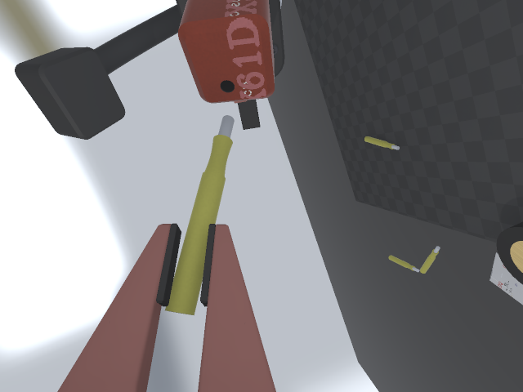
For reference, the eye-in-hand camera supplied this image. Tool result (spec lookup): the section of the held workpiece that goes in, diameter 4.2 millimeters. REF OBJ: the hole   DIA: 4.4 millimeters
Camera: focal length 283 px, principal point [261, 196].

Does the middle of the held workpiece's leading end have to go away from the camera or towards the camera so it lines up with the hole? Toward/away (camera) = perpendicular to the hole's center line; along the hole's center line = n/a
Towards
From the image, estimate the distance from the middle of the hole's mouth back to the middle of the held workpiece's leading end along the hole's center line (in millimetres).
4
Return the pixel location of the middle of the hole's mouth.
[227, 86]
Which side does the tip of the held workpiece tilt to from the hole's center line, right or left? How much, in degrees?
6.7 degrees right
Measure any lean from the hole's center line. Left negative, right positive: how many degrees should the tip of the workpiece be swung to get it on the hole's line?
-6.7°
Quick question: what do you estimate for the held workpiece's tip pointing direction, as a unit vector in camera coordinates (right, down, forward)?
[0.15, -0.89, 0.43]
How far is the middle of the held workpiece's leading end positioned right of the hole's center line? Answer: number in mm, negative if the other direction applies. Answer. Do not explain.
+1
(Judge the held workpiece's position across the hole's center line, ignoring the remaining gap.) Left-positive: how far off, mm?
-1 mm
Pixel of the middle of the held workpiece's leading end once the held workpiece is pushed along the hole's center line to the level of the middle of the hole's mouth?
[229, 110]
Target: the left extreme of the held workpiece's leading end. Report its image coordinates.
[222, 117]
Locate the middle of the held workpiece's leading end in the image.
[228, 119]
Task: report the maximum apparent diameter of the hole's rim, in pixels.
14
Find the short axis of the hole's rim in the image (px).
11
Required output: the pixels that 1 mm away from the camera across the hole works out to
2.6
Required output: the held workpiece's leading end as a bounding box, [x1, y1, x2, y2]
[222, 115, 234, 123]
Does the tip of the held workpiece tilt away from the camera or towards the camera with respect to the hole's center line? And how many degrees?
7.7 degrees towards
